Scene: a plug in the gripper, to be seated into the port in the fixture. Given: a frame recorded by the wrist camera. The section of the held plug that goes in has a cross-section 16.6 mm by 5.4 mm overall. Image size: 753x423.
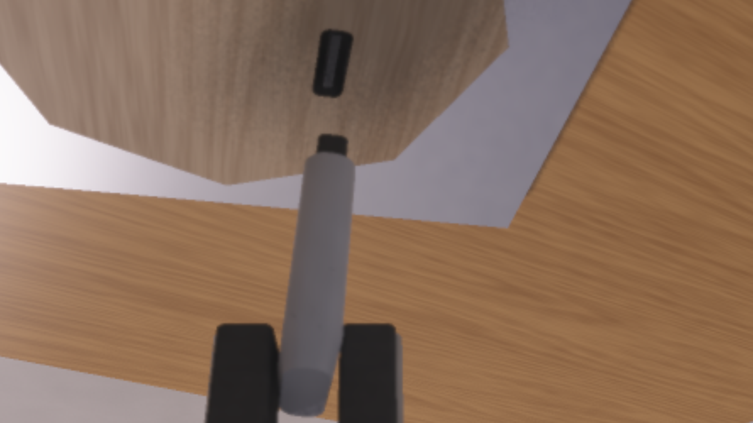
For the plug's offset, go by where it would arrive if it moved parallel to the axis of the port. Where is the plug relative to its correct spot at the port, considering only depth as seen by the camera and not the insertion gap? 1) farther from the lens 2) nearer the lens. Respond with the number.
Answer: 1

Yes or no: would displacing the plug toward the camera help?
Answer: Yes

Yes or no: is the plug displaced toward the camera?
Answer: No

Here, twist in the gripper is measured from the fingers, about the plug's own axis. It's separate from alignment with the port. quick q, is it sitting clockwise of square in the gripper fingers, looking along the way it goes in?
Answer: yes

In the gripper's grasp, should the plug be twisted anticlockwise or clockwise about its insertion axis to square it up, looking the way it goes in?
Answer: Anticlockwise

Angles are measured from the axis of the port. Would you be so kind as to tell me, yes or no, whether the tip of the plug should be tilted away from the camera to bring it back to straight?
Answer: No

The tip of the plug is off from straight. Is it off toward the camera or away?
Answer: away

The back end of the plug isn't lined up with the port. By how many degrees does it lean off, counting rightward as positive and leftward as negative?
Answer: -4°

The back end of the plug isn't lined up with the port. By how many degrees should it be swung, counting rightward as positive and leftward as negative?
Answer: +4°
